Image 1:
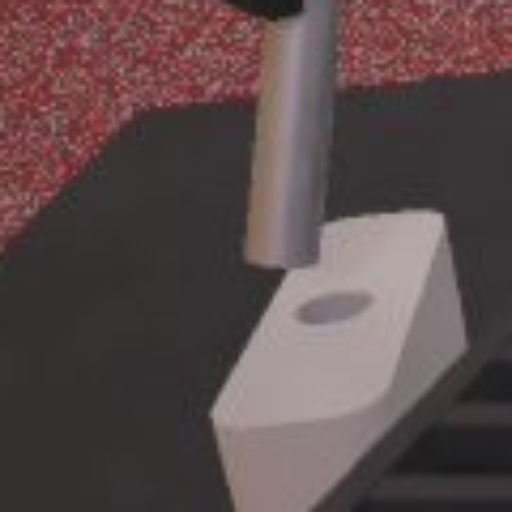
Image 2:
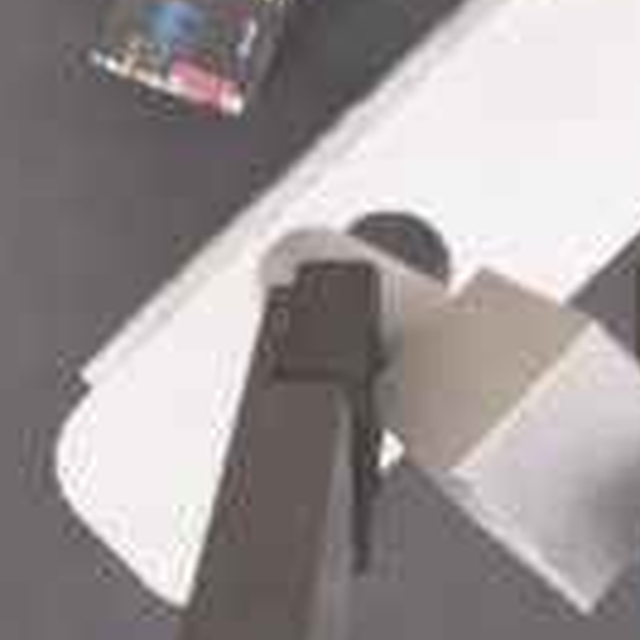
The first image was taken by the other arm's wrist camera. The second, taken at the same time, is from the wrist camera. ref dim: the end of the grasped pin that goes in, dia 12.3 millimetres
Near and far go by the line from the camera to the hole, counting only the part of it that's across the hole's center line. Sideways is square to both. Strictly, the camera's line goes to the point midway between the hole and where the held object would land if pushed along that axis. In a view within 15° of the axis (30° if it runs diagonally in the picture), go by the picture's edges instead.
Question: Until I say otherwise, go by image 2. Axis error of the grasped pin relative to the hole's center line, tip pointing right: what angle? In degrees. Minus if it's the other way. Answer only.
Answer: -19
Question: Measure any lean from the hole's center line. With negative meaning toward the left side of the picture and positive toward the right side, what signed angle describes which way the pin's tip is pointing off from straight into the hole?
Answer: -19°
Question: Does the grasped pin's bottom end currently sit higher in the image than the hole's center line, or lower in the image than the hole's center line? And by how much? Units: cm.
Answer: 0.1 cm higher
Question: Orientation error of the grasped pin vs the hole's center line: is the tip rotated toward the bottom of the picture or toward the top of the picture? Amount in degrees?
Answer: 1° up
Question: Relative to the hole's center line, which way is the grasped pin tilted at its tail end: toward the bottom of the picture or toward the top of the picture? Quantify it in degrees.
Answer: 1° down
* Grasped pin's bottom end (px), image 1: (281, 260)
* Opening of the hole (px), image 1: (334, 307)
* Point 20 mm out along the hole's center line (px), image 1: (312, 206)
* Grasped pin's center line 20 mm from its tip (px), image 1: (292, 149)
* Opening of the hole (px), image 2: (390, 271)
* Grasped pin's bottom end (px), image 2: (311, 282)
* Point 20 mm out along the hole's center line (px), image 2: (381, 300)
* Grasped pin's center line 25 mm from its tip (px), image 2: (376, 324)
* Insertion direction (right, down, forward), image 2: [0.00, -0.07, 1.00]
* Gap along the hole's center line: 1.2 cm
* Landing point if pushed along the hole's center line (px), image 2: (320, 264)
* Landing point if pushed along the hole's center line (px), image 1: (296, 322)
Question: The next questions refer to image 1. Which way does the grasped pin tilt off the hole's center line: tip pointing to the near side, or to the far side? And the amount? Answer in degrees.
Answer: 9° to the near side
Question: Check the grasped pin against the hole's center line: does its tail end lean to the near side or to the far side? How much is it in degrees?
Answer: 9° to the far side
